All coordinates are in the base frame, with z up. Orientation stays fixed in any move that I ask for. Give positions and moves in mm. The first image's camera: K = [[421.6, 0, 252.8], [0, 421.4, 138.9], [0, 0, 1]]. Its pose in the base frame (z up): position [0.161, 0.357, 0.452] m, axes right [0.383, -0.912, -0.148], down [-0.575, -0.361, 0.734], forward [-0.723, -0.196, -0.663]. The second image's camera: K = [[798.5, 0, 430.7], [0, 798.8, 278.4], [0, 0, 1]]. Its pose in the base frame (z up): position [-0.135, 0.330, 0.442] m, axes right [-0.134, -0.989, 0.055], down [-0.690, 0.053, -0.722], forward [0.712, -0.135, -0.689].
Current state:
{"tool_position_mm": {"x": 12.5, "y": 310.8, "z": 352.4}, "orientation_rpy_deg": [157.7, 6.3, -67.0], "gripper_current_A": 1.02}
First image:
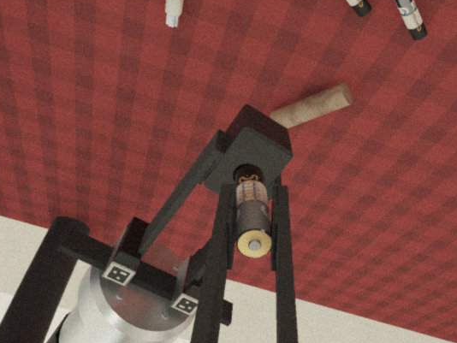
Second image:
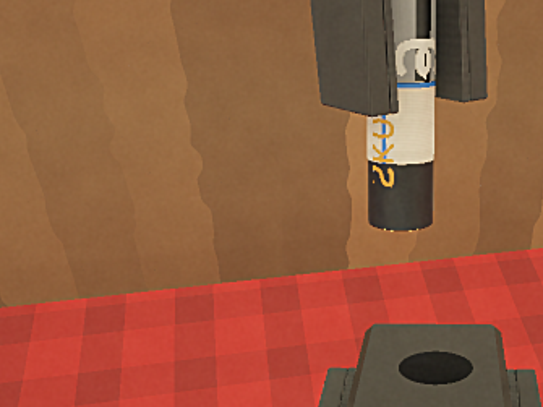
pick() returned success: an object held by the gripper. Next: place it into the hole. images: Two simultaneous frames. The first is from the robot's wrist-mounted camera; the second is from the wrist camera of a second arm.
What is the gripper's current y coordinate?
310.8
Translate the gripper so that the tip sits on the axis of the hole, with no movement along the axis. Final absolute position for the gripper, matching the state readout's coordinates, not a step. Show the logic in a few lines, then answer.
Now at {"x": 12.5, "y": 310.8, "z": 352.4}
Move by {"x": -14.1, "y": -5.5, "z": 6.2}
x: 12.5 - 14.1 = -1.6
y: 310.8 - 5.5 = 305.3
z: 352.4 + 6.2 = 358.6
Answer: {"x": -1.6, "y": 305.3, "z": 358.6}
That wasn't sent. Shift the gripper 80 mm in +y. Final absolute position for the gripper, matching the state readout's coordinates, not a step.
{"x": 12.5, "y": 390.8, "z": 352.4}
